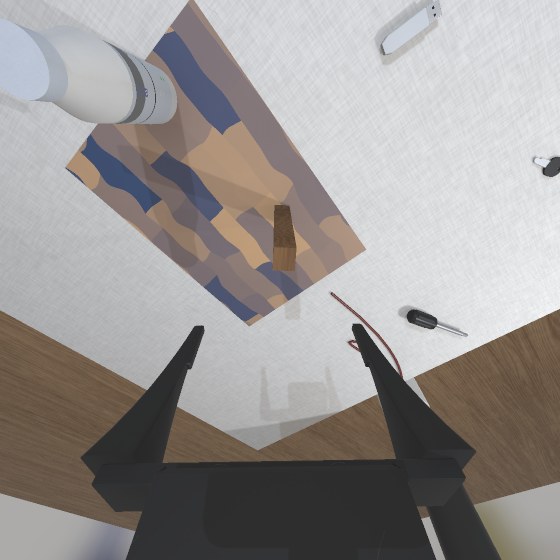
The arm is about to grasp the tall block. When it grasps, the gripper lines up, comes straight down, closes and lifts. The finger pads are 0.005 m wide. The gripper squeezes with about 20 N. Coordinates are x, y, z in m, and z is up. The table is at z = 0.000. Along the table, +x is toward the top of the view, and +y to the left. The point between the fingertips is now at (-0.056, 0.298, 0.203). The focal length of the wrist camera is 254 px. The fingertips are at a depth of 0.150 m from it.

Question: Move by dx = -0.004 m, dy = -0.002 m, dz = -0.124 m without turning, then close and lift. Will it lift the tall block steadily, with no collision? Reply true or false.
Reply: true

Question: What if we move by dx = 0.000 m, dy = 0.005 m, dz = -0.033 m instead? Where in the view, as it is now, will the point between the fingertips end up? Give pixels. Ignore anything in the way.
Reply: (270, 294)

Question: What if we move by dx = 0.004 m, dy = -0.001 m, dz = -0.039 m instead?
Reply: (279, 285)

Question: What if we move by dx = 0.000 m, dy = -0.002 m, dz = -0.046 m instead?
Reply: (280, 284)

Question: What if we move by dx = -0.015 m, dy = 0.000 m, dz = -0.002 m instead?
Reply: (278, 342)
